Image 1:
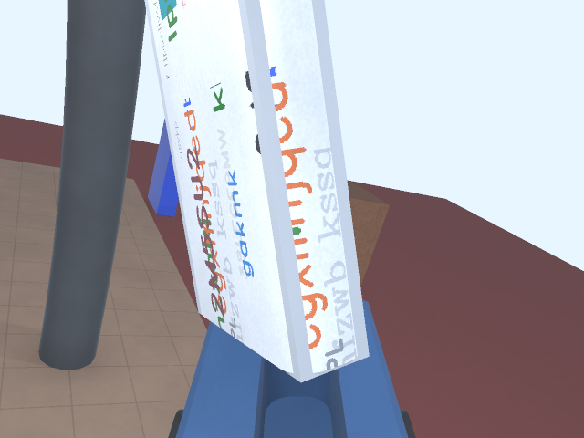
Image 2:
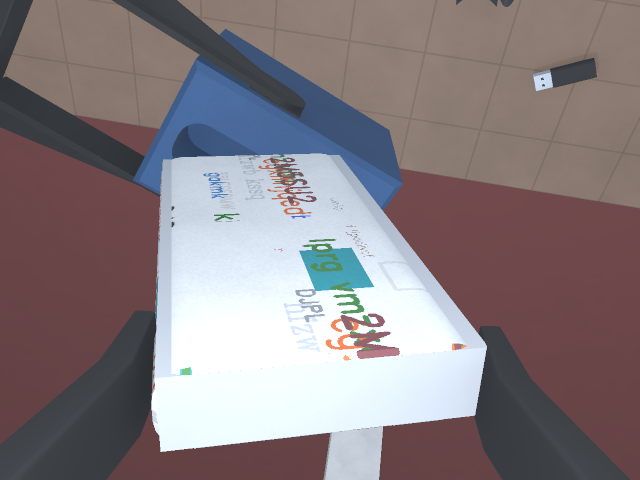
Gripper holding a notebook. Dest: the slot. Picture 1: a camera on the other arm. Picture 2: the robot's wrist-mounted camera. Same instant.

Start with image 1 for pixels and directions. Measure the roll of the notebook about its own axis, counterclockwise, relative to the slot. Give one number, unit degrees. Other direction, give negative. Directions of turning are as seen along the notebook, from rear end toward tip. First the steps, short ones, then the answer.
Across its tip, its midline runs from (239, 340) to (297, 321)
Matched to the slot, that would run from (237, 335) to (301, 326)
So it's rolled about 29° counterclockwise
Answer: 29
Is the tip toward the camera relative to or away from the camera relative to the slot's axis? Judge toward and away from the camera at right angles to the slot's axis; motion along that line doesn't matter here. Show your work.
Image 1: tip at (269, 331), slot at (299, 382)
Image 2: tip at (252, 179), slot at (253, 182)
Let g be the gap along the axis, d the offset away from image 1's camera, and s the offset to the right in image 1
s ≈ -7.8 mm
In image 1 it looks 12.5 mm out along the axis: 0.81 g + 0.59 d + 0.02 s = 12.5
In image 2 it looks -0.8 mm across the axis (right is positive): 0.98 d - 0.21 s = -0.8
Solving: g = 17.4 mm, d = -2.5 mm
Answer: Toward
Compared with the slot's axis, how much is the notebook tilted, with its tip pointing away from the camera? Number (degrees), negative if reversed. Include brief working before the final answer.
If it were straight, the notebook would be seen about 59° from end-on
It's seen about 70° from end-on
Its rear end leans 70 - 59 = 11° away from the camera, so its tip points toward the camera
Answer: -11
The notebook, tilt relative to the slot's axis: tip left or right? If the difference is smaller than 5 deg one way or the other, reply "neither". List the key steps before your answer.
Tip at (269, 331)
50 mm back along its center line: (239, 134)
If it were straight, that would be at (266, 135)
The difference has a component of 29.4 px left
At about 4.29 px/mm, that's 29.4 / 4.29 = 6.9 mm
Its rear end leans asin(6.9 / 50) = 8° that way, so its tip points right
Answer: Right
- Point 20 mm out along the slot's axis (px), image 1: (299, 317)
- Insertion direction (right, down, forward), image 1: [0.00, 0.95, 0.32]
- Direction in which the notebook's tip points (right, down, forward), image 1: [0.14, 0.98, 0.14]
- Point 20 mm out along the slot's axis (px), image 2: (247, 201)
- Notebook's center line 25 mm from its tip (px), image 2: (260, 204)
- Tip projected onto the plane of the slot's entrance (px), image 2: (257, 162)
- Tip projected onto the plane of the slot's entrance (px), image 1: (270, 388)
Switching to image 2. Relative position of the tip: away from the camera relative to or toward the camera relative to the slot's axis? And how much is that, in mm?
8.1 mm toward
